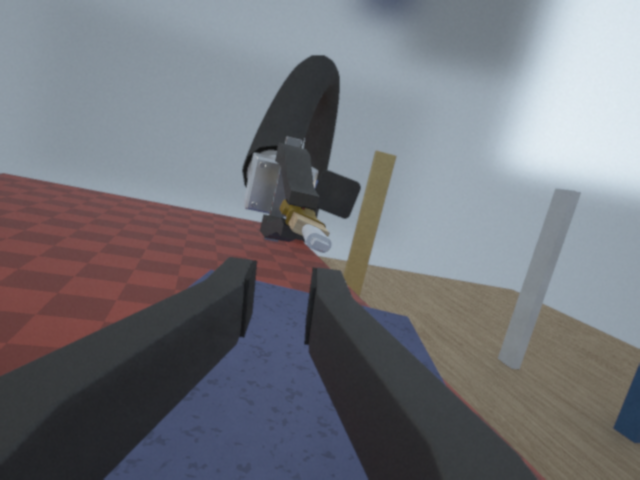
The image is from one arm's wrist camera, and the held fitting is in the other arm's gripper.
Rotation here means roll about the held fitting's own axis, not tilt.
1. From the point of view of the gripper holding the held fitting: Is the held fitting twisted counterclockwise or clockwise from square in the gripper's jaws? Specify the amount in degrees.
12° counterclockwise
